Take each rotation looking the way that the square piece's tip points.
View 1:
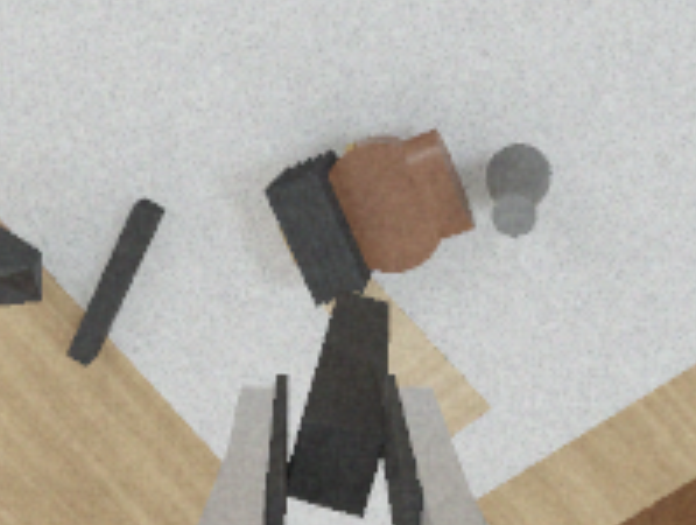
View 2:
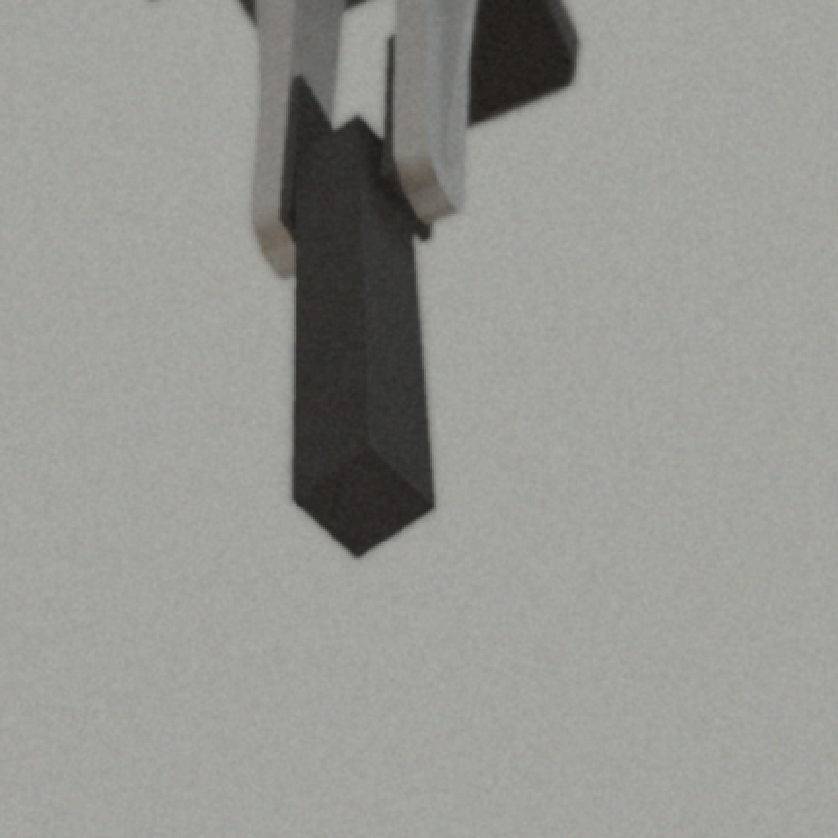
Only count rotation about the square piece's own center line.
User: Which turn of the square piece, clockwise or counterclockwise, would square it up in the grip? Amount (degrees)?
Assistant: 15° counterclockwise
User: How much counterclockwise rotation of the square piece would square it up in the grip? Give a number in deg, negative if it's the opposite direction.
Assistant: 15
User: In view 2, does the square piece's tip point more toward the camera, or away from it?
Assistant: Toward
